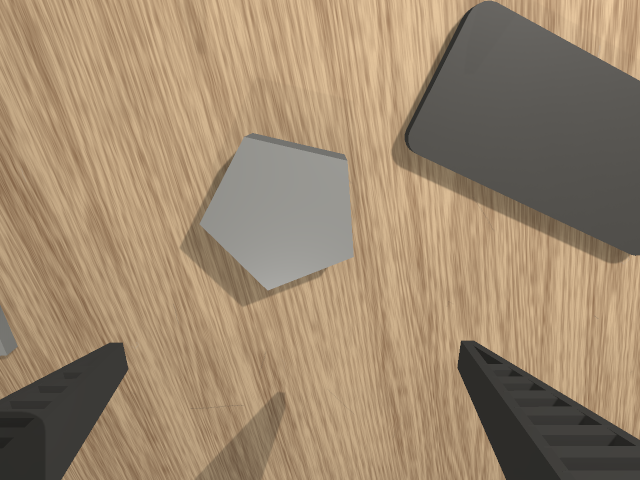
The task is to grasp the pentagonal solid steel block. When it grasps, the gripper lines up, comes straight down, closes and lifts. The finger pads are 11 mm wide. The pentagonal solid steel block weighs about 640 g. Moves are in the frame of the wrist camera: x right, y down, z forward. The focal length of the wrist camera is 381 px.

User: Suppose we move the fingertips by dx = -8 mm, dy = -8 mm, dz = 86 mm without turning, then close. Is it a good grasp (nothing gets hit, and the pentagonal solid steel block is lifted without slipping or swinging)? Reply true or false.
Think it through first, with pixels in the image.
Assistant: Open fingertips: (190, 293) and (387, 292)
Their height above the table: 6 mm
Way in: clear.
Between the pads: nothing. They close 5 mm to the side of it.
Answer: false
